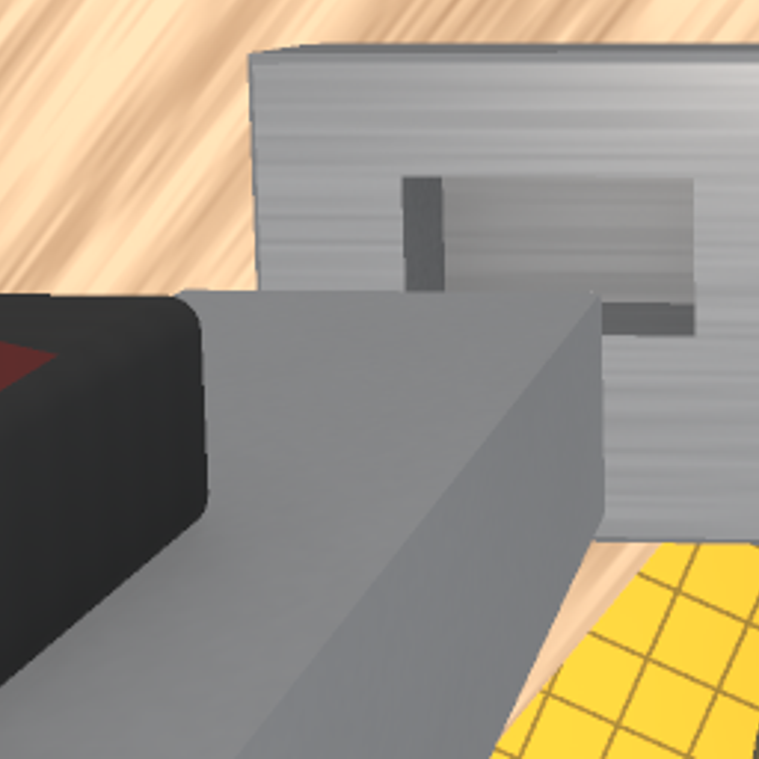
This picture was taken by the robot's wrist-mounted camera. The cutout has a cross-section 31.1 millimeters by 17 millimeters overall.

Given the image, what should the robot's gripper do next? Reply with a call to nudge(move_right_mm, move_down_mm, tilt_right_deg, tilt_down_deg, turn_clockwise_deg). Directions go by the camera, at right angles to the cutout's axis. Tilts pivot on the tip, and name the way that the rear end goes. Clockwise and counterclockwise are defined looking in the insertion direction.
nudge(0.0, 0.0, 0, 0, 0)
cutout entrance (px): x=548, y=256
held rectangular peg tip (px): x=394, y=400
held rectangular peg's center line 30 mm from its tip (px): x=152, y=629
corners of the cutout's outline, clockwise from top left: x=401, y=176, x=693, y=177, x=695, y=336, x=406, y=333
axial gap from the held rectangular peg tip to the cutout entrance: 43 mm
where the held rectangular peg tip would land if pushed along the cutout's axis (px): x=548, y=256
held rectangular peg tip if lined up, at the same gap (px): x=394, y=400
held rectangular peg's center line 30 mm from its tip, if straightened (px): x=151, y=629
